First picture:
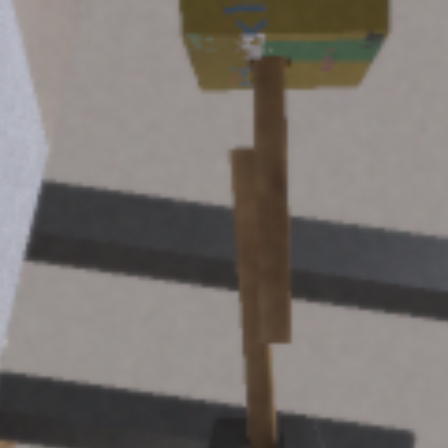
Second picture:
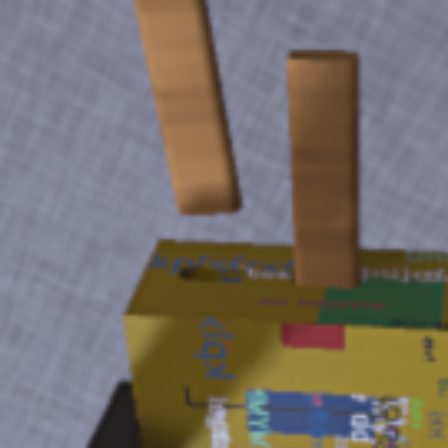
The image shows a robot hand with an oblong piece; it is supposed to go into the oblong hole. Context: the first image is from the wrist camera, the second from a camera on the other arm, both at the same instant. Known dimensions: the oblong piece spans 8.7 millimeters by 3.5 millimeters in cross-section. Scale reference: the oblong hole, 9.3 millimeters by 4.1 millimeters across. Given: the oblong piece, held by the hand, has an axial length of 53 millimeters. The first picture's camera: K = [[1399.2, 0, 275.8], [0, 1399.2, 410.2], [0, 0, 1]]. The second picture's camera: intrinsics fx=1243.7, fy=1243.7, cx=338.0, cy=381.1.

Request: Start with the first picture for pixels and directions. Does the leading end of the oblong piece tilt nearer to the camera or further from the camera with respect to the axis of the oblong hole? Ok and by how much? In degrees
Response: Nearer, 5°

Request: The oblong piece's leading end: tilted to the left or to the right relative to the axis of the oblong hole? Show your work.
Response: Leading end at (244, 148)
30 mm back along its center line: (260, 392)
If it were straight, that would be at (250, 396)
The difference has a component of 9.8 px to the right
At about 8.08 px/mm, that's 9.8 / 8.08 = 1.2 mm
Its tail end leans asin(1.2 / 30) = 2° that way, so its leading end points to the left
So: Left

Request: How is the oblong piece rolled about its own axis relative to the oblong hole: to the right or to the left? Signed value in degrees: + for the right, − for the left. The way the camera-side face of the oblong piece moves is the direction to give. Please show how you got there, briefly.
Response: Across its leading end, its midline runs from (229, 149) to (258, 147)
Matched to the oblong hole, that would run from (229, 149) to (258, 147)
So it's rolled about 0°
So: 0

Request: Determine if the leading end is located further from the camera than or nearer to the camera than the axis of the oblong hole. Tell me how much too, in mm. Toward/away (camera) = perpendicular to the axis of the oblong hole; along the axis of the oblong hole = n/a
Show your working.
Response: The first picture: leading end at (244, 148), oblong hole at (268, 80)
The second picture: leading end at (210, 208), oblong hole at (214, 272)
Let g be the gap along the axis, d the offset away from the first picture's camera, and s the offset to the right in the first picture
s ≈ -3.0 mm
In the first picture it looks 7.9 mm out along the axis: 0.99 g + 0.12 d = 7.9
In the second picture it looks 0.1 mm across the axis (right is positive): -0.97 d - 0.23 s = 0.1
Solving: g = 7.9 mm, d = 0.6 mm
So: Further, 0.6 mm

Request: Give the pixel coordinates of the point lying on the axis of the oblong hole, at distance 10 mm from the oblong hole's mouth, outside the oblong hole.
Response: (269, 165)

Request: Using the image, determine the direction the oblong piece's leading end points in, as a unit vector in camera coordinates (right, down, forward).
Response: [-0.06, -0.98, -0.20]

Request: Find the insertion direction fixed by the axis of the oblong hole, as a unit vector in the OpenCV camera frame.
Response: [-0.02, -0.99, -0.11]

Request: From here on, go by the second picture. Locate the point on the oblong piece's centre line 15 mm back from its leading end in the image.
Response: (190, 102)

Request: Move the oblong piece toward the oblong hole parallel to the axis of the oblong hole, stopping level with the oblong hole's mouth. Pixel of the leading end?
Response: (215, 261)

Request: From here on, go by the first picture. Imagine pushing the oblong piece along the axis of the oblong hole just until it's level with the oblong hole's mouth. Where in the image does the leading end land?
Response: (242, 81)

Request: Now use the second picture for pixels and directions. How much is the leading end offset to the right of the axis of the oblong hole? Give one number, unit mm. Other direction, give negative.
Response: 0.1
